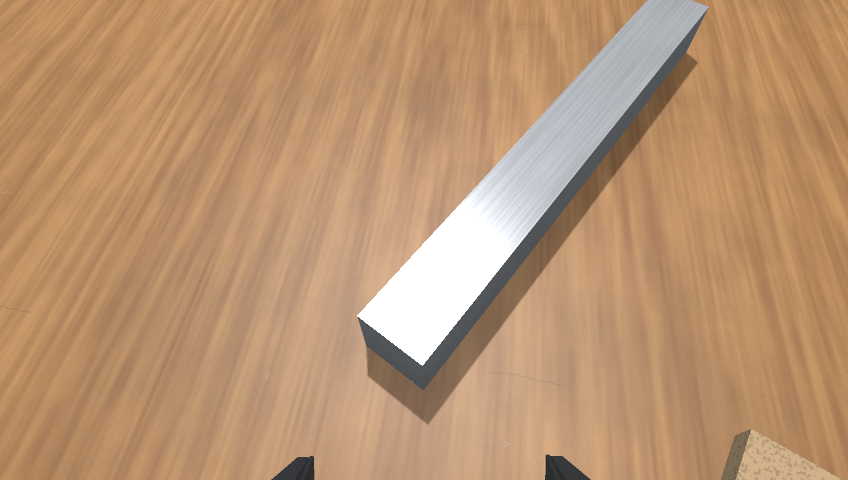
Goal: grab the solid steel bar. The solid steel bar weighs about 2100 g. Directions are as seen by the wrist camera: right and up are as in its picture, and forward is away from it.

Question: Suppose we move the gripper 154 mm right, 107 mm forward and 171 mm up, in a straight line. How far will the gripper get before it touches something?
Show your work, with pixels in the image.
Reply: Path of the gripper's tip: (429, 471) to (738, 26)
Height above the table: 54 mm to 54 mm
Nothing is in the way.
Answer: All the way
